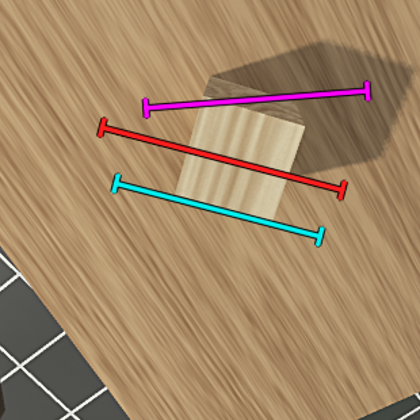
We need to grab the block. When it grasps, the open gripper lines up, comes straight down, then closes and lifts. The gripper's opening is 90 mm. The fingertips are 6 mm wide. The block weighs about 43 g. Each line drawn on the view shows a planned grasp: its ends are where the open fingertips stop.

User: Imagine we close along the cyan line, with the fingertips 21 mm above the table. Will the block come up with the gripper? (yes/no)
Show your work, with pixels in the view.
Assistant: Open fingertips: (116, 183) and (319, 236)
Way in: clear.
Between the pads: nothing. They close 8 mm to the side of it.
Answer: no
